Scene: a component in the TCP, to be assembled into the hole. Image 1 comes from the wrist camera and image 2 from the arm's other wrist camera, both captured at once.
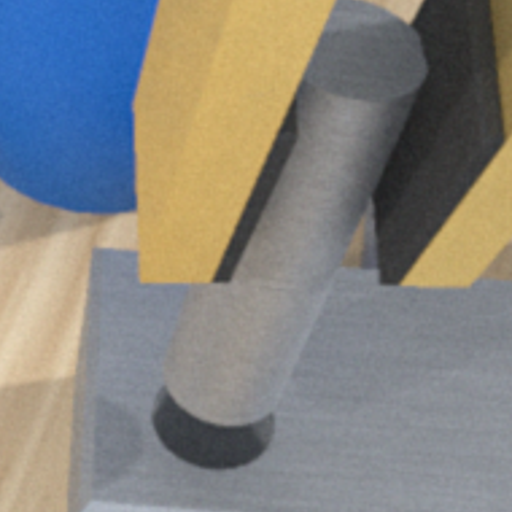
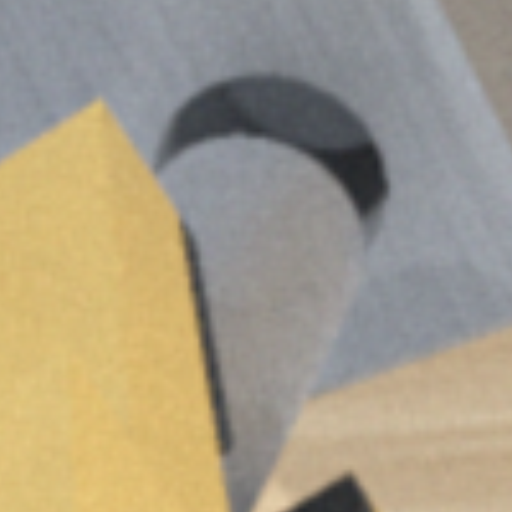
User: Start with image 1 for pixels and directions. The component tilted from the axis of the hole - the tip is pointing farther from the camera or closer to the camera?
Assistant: Closer
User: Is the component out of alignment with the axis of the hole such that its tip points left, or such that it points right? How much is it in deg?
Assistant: 4 deg left
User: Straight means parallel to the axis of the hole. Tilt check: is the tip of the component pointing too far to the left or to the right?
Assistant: left
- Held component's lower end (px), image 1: (222, 376)
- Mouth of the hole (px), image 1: (213, 418)
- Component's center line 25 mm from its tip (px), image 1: (271, 250)
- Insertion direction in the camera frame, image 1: [-0.03, 0.54, 0.84]
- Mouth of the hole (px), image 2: (270, 184)
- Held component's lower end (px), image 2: (249, 245)
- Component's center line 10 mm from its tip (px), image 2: (217, 302)
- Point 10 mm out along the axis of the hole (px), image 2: (246, 243)
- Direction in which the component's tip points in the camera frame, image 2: [0.23, -0.42, 0.88]
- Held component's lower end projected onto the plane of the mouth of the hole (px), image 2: (272, 188)
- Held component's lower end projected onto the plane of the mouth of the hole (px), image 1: (210, 418)
